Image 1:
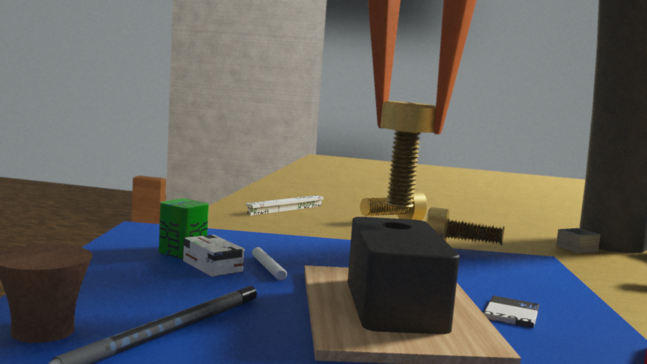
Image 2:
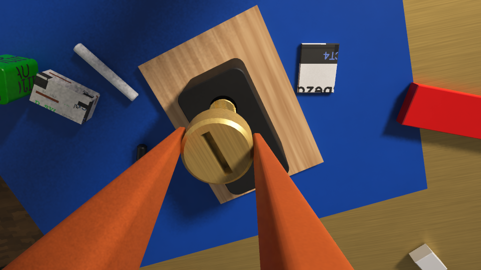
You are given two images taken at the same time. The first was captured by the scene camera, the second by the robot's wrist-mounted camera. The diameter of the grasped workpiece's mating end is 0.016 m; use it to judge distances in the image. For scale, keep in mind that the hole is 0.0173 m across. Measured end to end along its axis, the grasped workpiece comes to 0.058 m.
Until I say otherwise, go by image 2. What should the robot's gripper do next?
Shift the grasped workpiece 2.0 mm away from the camera. Then slide it straight in.
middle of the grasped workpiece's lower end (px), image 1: (399, 205)
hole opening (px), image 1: (396, 225)
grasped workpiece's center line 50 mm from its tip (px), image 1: (409, 117)
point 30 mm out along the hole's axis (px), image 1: (401, 173)
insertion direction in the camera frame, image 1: [-0.07, 0.98, 0.16]
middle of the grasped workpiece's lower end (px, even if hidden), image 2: (222, 111)
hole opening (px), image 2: (223, 109)
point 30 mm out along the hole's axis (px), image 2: (220, 126)
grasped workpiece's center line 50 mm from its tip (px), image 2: (218, 146)
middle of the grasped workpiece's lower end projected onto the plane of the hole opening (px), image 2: (223, 105)
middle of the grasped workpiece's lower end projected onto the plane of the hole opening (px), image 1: (397, 225)

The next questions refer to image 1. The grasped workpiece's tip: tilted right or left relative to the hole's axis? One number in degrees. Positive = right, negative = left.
-1
